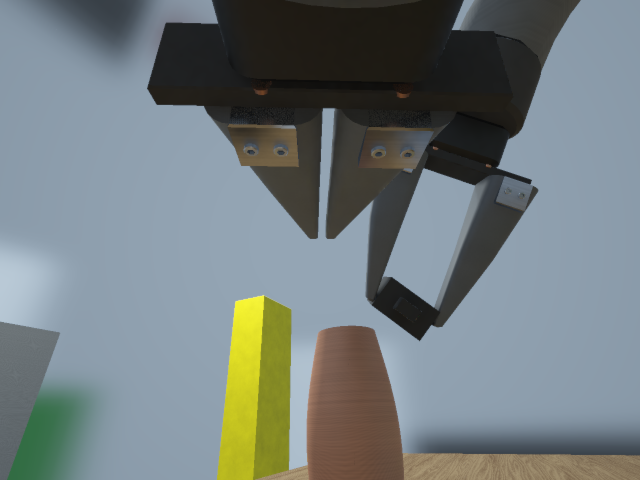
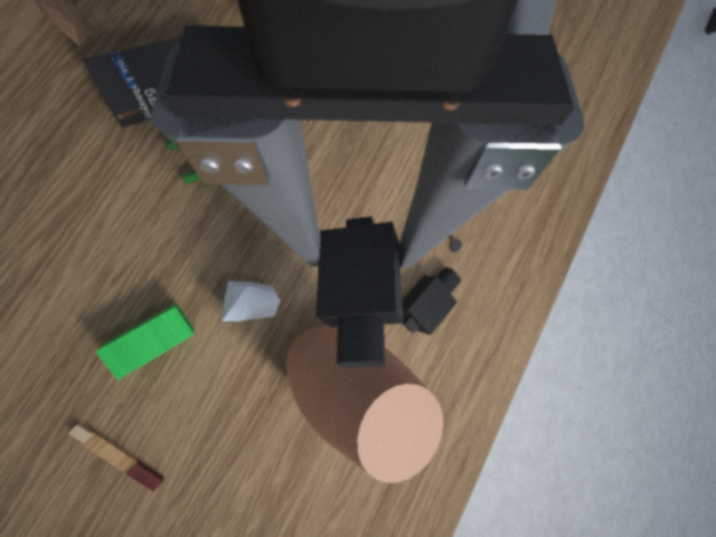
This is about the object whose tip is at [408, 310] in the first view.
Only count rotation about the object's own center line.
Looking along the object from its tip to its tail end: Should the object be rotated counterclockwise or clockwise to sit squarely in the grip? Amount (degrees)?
Counterclockwise, 15°

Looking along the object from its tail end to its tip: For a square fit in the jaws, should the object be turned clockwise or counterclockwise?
Clockwise

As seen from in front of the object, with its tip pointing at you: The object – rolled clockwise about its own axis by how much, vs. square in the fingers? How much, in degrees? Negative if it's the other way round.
+15

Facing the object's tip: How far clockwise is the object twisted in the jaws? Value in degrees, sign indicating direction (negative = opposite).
+15
